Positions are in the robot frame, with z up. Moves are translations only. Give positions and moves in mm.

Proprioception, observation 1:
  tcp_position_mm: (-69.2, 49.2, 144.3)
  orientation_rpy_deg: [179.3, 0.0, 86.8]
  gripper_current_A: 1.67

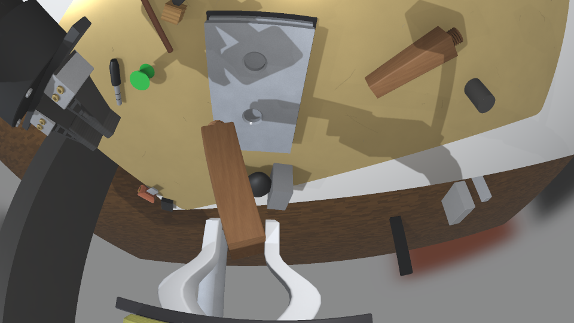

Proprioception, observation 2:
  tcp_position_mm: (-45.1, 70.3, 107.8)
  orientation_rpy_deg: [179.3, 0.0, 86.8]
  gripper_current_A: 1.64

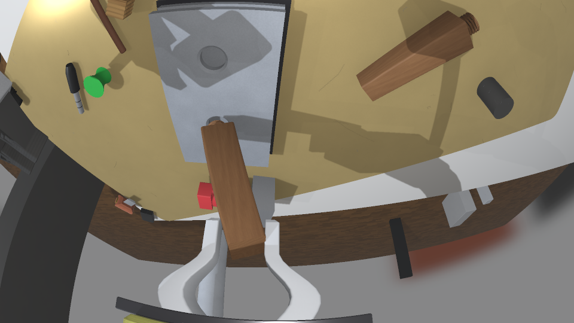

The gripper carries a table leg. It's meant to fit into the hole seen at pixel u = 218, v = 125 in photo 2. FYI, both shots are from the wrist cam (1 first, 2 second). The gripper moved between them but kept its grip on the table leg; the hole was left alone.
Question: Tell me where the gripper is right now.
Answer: (-45.1, 70.3, 107.8)

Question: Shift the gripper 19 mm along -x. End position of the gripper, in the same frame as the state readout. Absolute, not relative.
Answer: (-64.1, 70.3, 107.8)

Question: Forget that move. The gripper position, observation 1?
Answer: (-69.2, 49.2, 144.3)
